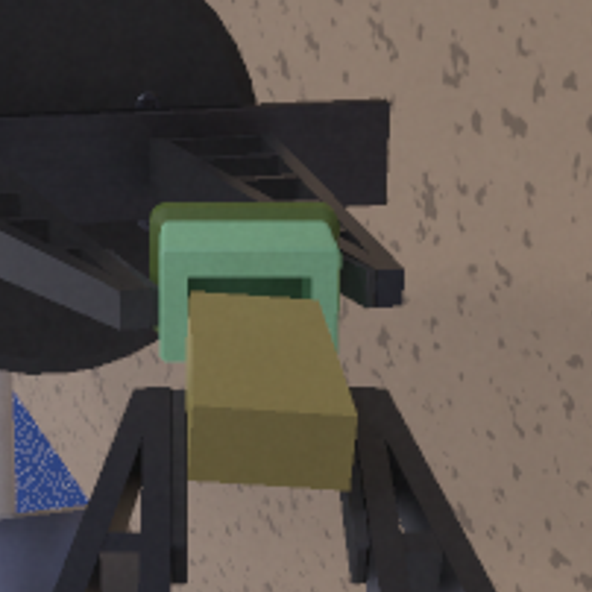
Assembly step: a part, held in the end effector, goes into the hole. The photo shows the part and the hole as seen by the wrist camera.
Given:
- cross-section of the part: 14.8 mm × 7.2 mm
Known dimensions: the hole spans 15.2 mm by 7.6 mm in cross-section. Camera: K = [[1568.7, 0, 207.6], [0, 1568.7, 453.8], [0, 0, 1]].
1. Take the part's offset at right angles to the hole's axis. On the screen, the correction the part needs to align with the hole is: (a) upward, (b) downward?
(b) downward
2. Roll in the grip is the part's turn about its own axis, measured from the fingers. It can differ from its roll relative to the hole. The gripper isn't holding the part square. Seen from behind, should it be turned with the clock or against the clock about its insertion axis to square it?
It should be turned against the clock.
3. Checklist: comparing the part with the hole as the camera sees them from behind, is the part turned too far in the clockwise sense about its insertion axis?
Yes
